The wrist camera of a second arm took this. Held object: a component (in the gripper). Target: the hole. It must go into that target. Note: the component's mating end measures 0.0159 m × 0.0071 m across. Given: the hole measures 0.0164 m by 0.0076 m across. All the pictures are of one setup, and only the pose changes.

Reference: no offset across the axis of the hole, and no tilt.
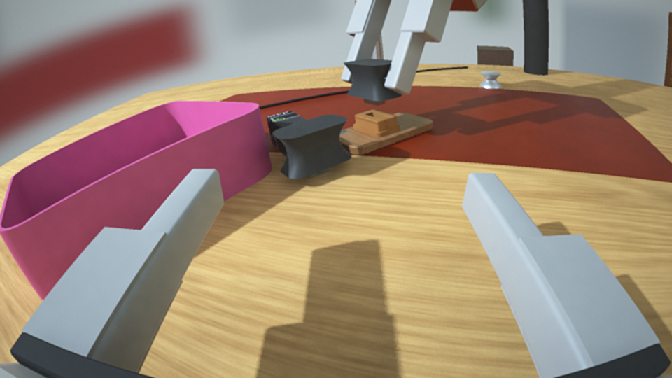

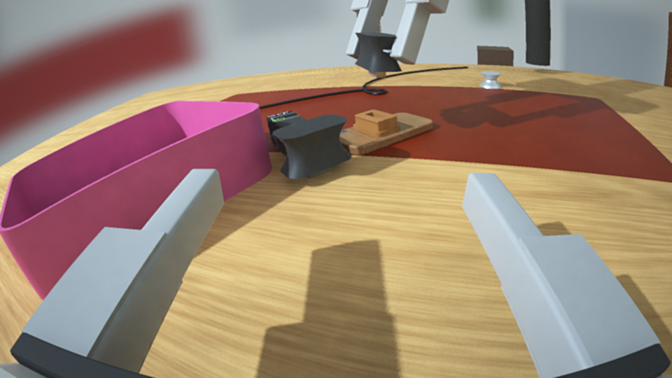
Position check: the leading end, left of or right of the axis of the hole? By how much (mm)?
right, 3.6 mm

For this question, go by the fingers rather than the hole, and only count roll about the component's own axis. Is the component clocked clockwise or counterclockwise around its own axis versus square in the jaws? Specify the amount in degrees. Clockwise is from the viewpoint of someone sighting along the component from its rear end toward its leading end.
clockwise, 18°

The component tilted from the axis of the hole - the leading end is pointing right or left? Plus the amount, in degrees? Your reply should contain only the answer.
left, 7°

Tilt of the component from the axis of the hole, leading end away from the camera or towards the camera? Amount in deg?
away, 1°

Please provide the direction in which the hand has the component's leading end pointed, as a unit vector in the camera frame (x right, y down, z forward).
[0.00, 0.86, 0.50]

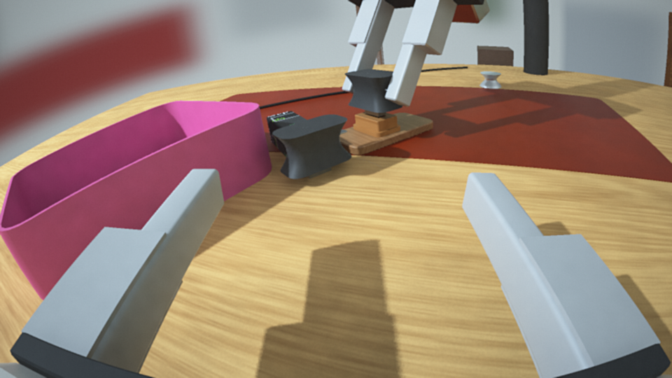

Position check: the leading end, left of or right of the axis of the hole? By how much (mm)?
0.0 mm

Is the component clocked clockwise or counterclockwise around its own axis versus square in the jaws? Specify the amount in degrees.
0°

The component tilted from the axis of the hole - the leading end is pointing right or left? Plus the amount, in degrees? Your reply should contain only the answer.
0°

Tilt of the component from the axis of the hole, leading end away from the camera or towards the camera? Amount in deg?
0°

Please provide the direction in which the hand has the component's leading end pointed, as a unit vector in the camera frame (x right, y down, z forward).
[0.12, 0.87, 0.48]

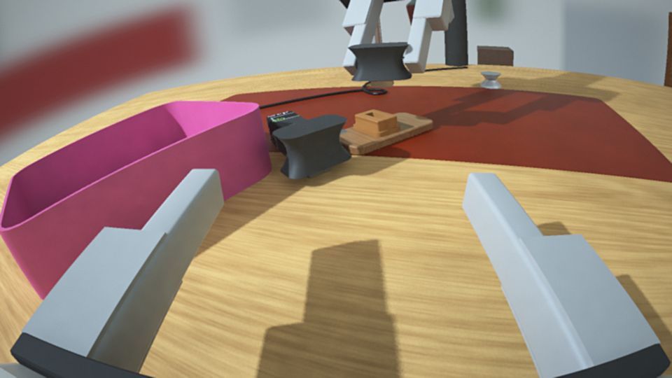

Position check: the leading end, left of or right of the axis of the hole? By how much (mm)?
right, 6.9 mm

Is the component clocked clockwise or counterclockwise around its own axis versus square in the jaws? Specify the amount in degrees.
counterclockwise, 17°

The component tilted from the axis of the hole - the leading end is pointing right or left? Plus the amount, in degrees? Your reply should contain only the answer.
0°

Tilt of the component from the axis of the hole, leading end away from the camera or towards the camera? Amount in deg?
away, 2°

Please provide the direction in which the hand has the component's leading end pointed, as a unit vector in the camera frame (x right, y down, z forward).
[0.12, 0.85, 0.51]
